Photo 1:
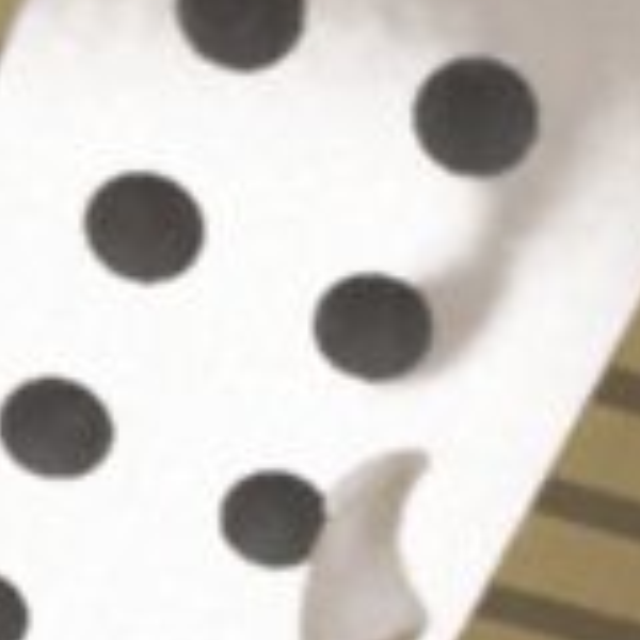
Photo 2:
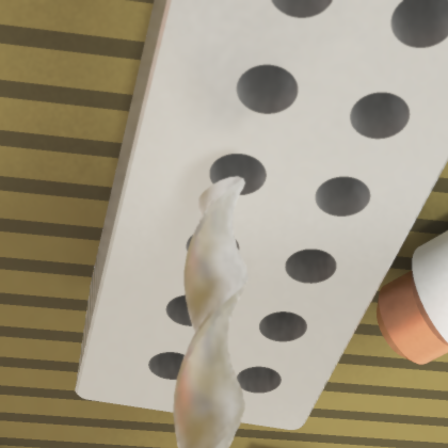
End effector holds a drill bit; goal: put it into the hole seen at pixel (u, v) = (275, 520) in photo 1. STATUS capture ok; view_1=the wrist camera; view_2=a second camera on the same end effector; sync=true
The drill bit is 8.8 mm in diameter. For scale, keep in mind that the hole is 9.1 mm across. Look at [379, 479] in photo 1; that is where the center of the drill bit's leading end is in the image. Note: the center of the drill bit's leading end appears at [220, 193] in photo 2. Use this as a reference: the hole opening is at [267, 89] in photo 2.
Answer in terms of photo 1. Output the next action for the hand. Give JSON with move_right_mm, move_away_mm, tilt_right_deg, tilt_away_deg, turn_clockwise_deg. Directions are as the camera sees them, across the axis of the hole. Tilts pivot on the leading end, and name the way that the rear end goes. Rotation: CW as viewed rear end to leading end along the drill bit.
{"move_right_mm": -7.0, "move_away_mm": 10.3, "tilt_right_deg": 0, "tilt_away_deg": -2, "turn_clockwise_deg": 0}
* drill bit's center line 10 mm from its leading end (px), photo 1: [372, 553]
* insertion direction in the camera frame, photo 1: [-0.03, -0.46, 0.89]
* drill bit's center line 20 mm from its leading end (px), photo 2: [215, 292]
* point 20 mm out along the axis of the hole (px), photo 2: [266, 184]
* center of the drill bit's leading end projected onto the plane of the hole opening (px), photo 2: [223, 143]
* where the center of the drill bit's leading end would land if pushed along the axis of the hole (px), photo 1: [386, 411]
